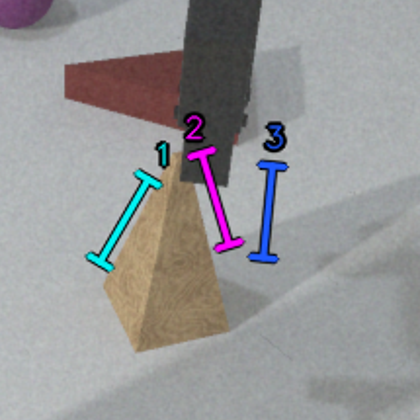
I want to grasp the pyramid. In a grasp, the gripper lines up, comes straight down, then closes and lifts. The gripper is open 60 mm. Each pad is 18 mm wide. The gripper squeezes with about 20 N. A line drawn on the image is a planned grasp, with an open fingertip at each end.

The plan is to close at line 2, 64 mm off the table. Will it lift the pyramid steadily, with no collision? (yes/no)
no
